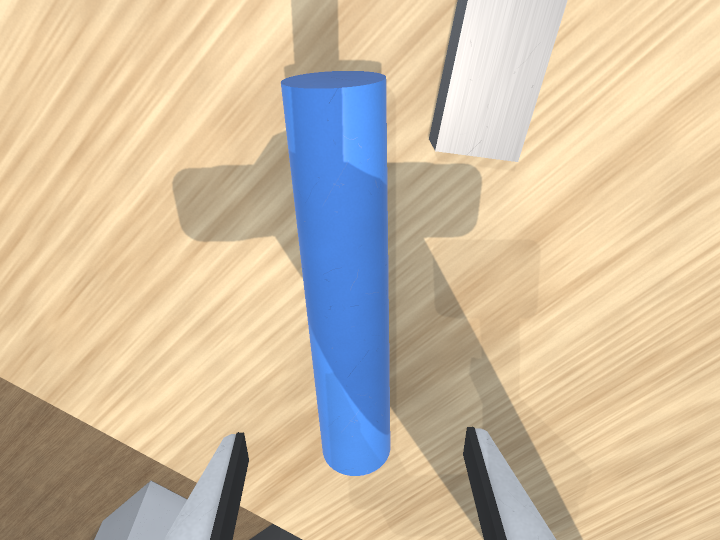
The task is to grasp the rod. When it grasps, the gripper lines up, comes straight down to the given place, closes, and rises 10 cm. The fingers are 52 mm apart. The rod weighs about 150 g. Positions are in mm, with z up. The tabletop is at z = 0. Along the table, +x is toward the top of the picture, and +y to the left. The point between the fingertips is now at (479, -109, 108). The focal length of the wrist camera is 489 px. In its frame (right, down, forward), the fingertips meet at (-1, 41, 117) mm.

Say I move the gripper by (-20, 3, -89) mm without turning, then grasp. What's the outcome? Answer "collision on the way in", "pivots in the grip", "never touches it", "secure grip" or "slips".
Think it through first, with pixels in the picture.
Open fingertips: (283, 304) and (407, 302)
Their height above the table: 19 mm
Way in: clear.
The fingers overlap it by 16 mm from their tips.
Width at the pads: 34 mm
Once gripped, the pads press on it about 5° from head-on.
Weight: about 150 g
Center of mass: (347, 302), 1 mm horizontally from the middle of where it's gripped
The pads can hold that.
Answer: secure grip

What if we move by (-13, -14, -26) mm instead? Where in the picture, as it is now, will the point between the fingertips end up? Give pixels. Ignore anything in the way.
(402, 401)

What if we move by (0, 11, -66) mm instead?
(322, 293)

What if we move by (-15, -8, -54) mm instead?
(376, 347)

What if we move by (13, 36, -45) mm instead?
(236, 296)
